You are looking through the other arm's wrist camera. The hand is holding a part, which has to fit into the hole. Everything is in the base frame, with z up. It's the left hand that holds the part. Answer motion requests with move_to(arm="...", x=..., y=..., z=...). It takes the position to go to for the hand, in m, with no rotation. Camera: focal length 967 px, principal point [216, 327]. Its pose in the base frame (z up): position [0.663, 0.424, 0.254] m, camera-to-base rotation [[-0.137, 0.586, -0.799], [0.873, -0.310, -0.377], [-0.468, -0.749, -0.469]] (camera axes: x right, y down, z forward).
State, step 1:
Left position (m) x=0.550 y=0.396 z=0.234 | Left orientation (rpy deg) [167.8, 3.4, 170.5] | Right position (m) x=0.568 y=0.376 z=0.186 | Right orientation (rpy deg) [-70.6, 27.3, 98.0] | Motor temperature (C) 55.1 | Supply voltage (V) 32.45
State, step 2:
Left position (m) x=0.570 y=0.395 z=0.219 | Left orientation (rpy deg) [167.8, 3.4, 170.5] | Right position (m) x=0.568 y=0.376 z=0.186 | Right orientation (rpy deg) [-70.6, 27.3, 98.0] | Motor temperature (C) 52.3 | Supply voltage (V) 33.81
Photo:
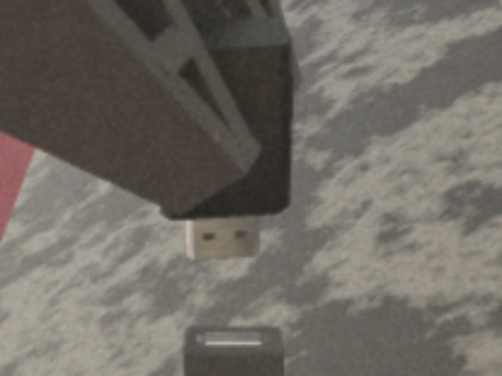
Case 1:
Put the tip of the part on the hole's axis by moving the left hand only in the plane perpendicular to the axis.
move_to(arm="left", x=0.571, y=0.396, z=0.219)

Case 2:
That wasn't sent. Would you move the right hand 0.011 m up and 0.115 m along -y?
move_to(arm="right", x=0.568, y=0.261, z=0.197)

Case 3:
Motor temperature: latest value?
52.3 C
